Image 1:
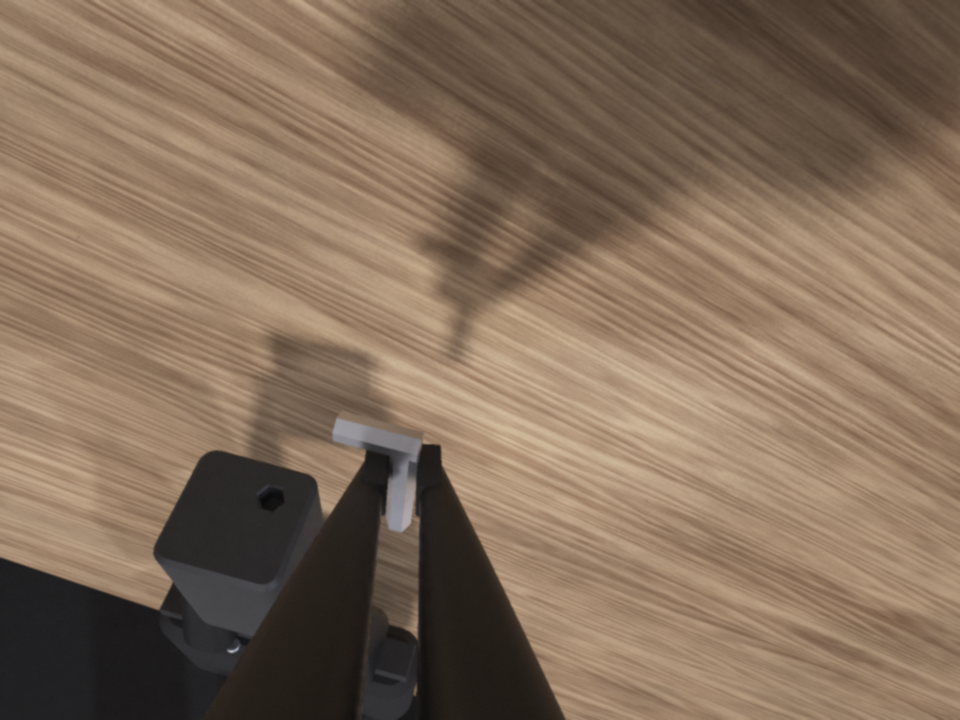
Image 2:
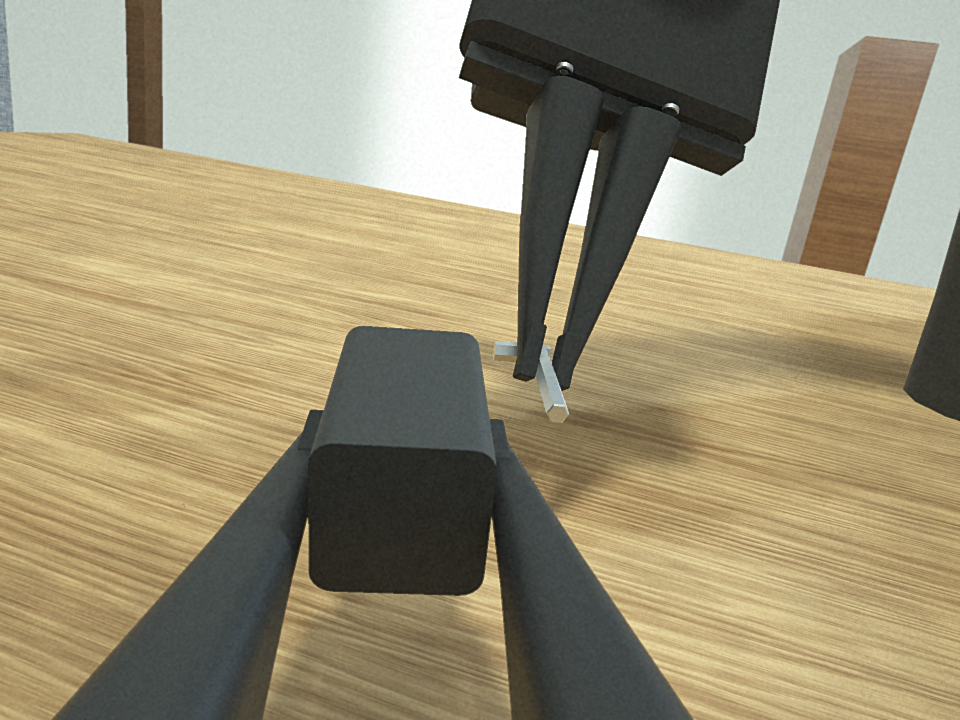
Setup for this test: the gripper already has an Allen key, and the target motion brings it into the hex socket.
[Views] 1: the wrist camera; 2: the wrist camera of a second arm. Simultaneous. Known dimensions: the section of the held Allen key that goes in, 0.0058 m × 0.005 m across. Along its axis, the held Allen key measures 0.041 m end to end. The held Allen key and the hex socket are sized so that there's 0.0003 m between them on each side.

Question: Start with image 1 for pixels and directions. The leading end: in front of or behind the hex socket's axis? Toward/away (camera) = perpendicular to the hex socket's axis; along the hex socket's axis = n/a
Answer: in front
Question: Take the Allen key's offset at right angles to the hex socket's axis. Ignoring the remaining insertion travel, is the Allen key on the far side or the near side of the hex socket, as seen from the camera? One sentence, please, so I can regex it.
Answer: It is on the near side.
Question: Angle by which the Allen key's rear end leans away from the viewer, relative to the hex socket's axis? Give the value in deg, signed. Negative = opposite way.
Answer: 0.3
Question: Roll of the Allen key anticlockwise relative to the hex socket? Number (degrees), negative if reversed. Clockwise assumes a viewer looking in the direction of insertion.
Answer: 0.8
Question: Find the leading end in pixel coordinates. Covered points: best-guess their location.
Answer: (398,521)
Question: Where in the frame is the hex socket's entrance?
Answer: (271,498)
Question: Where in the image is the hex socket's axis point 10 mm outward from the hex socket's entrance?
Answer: (265,480)
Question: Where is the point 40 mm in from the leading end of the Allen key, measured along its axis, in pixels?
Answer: (405,437)
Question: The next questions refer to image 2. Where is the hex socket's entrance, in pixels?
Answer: (432,410)
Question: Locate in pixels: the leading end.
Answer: (558,414)
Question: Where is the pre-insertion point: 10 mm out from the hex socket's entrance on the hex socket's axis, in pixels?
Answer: (432,391)
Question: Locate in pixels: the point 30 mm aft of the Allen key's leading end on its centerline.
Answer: (542,364)
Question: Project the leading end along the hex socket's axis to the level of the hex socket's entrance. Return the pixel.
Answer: (560,422)
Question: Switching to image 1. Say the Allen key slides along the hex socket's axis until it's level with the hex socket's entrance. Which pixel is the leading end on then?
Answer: (397,527)
